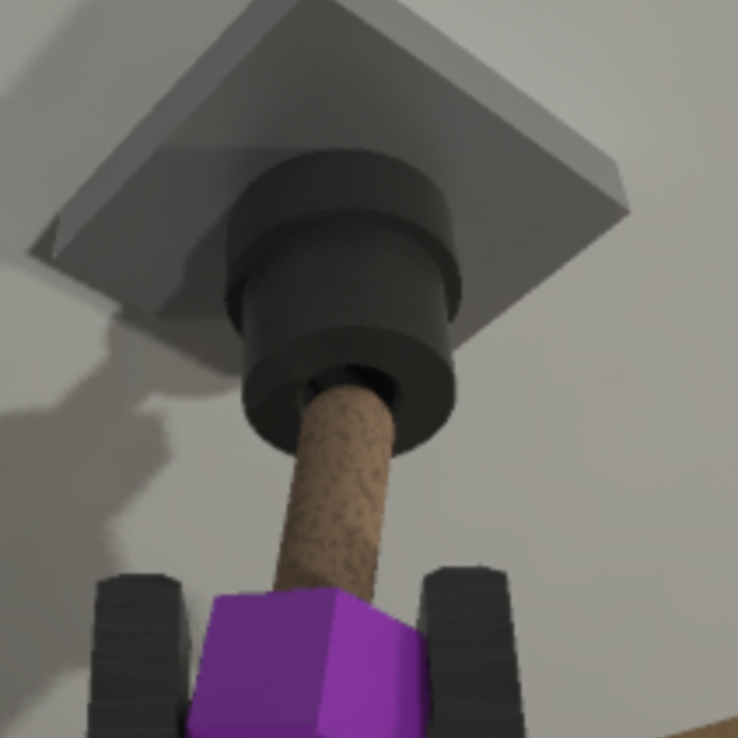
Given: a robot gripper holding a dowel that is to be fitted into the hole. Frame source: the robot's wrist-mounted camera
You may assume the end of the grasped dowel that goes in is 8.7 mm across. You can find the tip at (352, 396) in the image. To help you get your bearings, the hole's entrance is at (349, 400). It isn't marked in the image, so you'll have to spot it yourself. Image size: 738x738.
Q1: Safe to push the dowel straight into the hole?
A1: No. Swing the dowel's back end 9° right, pivoting on its tip. Shift the dowel 3.9 mm to the far side. Then push it straight in.
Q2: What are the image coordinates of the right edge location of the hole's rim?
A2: (396, 397)
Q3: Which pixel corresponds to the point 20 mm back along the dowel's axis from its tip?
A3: (325, 574)
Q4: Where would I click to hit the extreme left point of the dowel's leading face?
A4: (332, 395)
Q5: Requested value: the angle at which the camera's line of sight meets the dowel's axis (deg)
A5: 51
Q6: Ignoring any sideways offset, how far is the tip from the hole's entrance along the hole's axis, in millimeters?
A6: 2.9 mm
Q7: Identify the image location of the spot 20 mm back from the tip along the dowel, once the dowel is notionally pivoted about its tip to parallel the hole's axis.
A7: (362, 571)
